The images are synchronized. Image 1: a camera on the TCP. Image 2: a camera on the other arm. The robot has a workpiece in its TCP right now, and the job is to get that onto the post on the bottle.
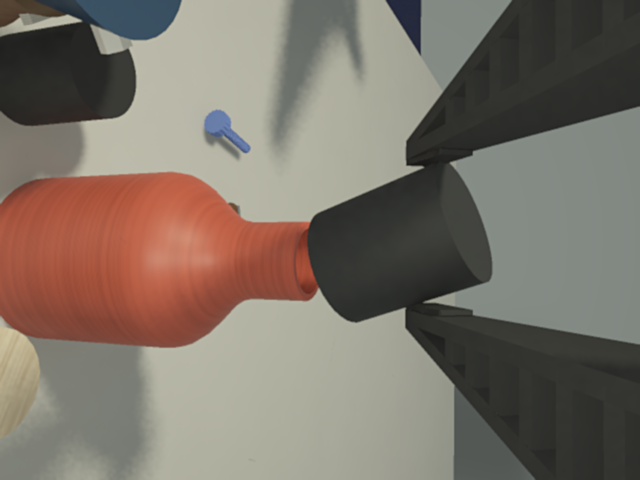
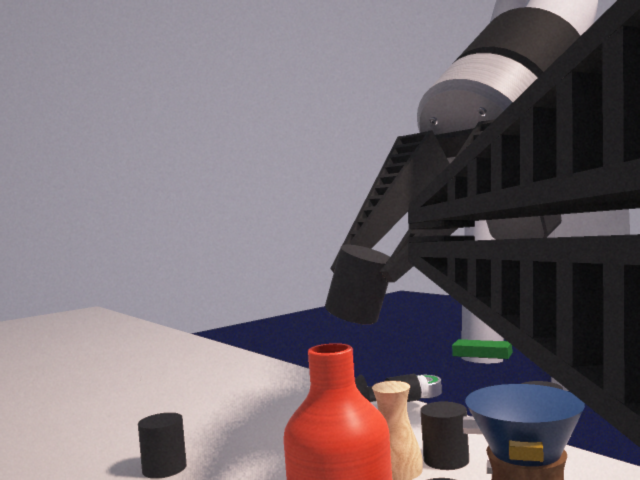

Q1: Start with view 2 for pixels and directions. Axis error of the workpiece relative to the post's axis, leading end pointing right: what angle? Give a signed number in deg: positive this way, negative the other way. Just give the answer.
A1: -19
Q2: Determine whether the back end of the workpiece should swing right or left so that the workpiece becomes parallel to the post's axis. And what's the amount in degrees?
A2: Left, 19°
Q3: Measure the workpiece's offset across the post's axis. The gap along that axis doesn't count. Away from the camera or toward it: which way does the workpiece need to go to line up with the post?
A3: toward
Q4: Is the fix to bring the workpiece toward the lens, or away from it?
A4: Toward the lens, 11.1 mm.
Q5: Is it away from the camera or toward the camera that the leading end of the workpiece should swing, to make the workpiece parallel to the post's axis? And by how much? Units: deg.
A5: Toward, 9°
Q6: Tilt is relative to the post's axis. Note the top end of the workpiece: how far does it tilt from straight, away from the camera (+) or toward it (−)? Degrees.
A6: -9°
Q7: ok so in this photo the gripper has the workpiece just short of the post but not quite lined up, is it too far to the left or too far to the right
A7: too far to the right
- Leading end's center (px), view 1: (340, 266)
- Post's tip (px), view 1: (309, 261)
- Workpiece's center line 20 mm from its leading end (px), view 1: (416, 238)
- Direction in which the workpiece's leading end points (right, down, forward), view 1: [-0.82, 0.33, 0.47]
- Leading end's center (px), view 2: (351, 312)
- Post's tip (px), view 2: (330, 348)
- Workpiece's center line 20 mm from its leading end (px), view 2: (361, 275)
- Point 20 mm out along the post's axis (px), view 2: (327, 307)
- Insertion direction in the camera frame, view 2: [0.07, 1.00, 0.06]
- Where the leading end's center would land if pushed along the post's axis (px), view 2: (353, 341)
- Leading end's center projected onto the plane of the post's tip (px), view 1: (284, 265)
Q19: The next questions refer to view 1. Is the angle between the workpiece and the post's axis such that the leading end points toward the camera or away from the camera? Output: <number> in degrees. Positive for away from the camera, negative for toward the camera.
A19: 9
